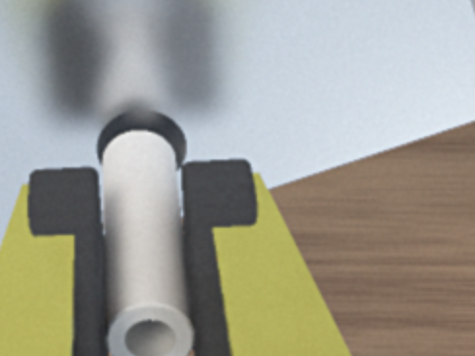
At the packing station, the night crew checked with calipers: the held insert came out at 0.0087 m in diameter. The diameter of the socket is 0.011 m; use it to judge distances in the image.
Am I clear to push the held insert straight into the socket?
Yes. It's lined up and straight, so guide it straight in.
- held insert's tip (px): (138, 161)
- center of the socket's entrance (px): (141, 148)
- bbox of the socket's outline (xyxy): [96, 109, 187, 186]
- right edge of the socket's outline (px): (187, 145)
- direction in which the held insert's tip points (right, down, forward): [0.03, -0.40, 0.92]
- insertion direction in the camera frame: [0.02, -0.40, 0.92]
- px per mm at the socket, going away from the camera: 7.0
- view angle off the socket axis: 33°
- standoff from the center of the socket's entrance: 3 mm
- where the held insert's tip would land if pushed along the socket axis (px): (137, 146)
